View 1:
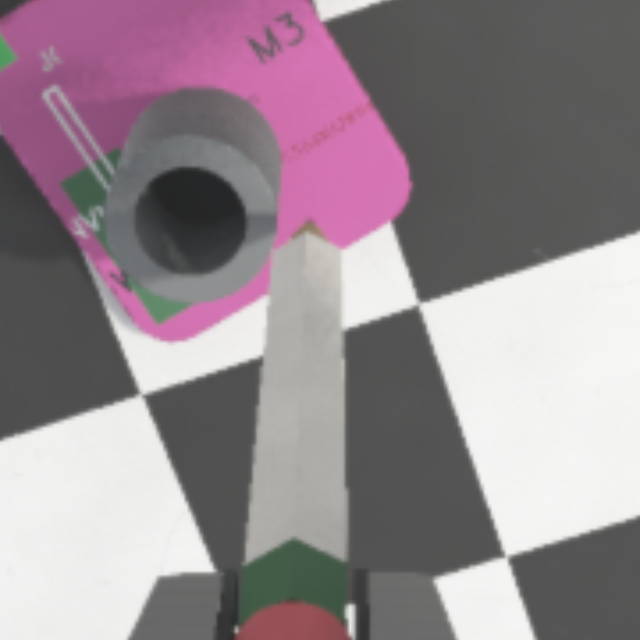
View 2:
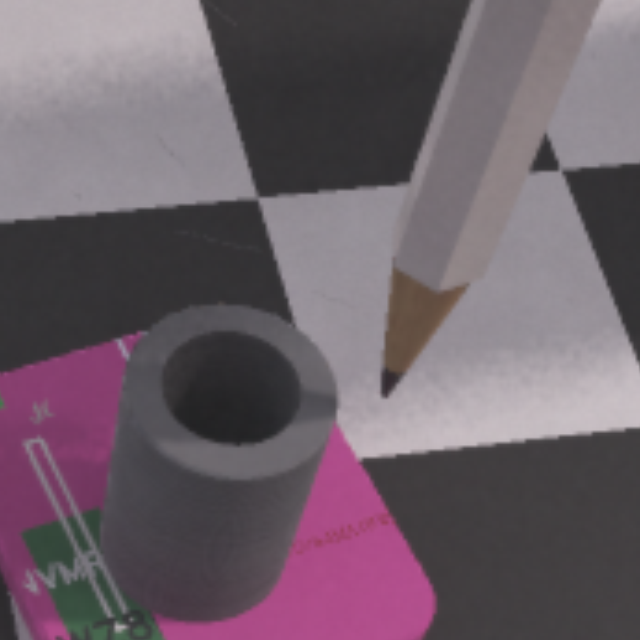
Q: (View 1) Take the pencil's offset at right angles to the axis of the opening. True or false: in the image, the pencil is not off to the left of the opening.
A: True

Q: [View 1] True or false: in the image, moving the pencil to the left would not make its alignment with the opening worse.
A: True

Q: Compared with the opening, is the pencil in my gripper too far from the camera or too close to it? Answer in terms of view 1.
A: It's too close to the camera.

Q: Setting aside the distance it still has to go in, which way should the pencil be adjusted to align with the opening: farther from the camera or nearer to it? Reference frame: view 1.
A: Farther
